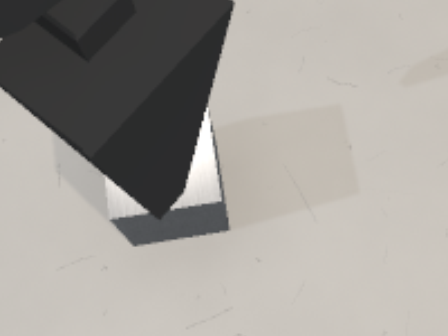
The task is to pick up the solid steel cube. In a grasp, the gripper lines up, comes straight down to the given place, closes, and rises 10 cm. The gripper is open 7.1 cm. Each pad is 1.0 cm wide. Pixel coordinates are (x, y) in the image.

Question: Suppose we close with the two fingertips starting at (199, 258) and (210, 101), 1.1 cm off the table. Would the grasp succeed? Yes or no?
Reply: Yes
